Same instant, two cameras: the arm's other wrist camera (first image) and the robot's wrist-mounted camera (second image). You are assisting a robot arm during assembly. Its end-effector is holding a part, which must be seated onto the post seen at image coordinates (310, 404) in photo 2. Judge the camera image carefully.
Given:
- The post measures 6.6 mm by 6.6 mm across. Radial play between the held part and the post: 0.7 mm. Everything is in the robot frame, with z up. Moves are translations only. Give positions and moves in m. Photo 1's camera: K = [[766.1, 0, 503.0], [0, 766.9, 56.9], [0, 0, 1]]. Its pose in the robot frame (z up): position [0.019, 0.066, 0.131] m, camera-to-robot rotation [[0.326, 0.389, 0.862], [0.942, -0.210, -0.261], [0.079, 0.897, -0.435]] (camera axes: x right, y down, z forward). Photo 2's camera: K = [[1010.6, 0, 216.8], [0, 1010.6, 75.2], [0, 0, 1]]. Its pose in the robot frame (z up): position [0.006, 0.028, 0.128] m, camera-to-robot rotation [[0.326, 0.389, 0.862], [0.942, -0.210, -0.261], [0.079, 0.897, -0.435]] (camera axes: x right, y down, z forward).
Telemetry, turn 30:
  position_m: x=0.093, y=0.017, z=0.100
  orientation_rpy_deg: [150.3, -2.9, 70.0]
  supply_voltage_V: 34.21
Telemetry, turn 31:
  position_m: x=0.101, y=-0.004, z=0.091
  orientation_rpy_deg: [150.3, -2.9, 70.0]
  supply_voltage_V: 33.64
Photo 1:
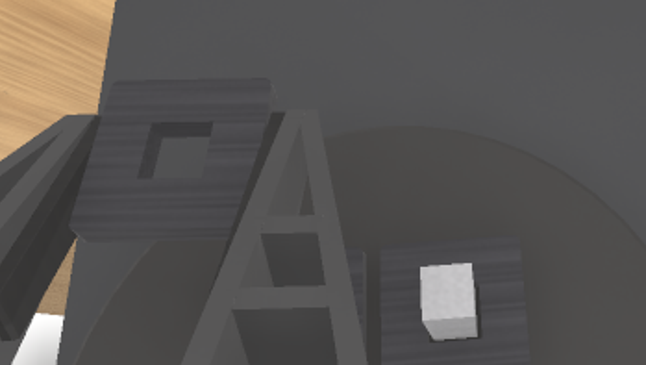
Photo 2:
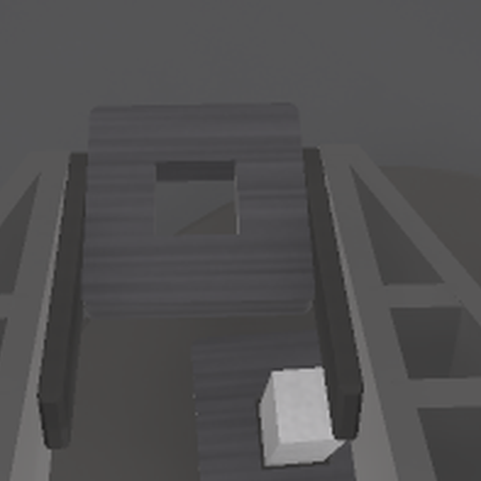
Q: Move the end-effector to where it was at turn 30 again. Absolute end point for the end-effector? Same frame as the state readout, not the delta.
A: x=0.093, y=0.017, z=0.100
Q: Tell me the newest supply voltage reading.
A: 33.64 V
